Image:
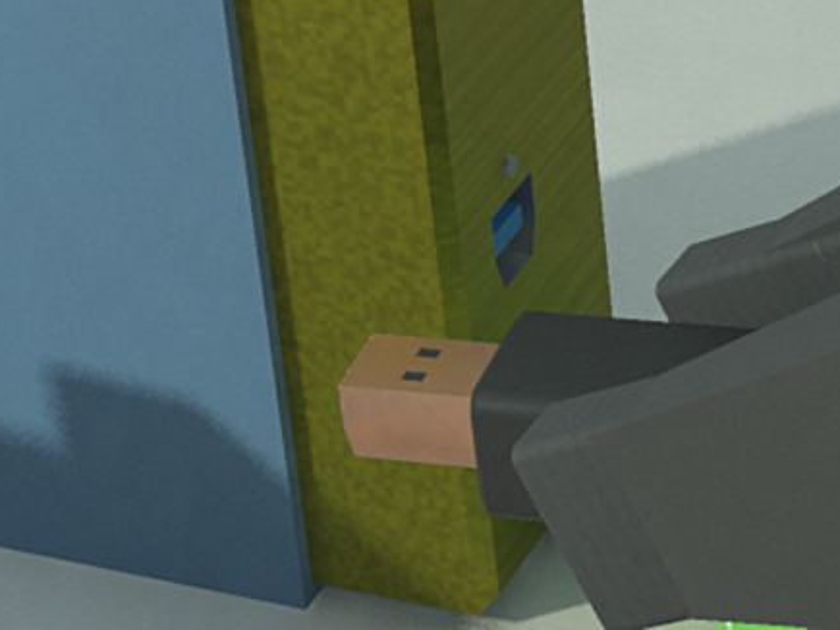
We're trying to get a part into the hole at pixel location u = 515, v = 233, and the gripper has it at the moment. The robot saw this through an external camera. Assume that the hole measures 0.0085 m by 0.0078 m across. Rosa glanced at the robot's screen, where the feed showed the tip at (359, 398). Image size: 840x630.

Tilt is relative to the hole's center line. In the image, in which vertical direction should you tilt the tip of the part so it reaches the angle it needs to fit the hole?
Up

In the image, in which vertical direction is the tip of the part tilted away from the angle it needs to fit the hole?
Down

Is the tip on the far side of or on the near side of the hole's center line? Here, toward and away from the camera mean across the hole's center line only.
near side

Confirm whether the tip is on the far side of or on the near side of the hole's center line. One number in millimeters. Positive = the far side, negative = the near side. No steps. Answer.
-28

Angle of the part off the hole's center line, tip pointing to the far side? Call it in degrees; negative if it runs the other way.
-4

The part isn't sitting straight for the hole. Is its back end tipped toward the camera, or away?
Away

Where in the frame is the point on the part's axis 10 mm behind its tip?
(478, 408)

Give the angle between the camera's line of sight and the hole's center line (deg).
67°

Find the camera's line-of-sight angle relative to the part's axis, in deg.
70°

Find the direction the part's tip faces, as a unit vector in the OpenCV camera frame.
[-0.91, -0.04, 0.40]

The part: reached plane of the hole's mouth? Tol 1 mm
yes

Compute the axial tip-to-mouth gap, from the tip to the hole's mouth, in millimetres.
1 mm

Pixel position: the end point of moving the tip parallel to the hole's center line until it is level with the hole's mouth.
(352, 396)

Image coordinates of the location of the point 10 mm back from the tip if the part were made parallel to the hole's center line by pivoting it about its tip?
(473, 418)
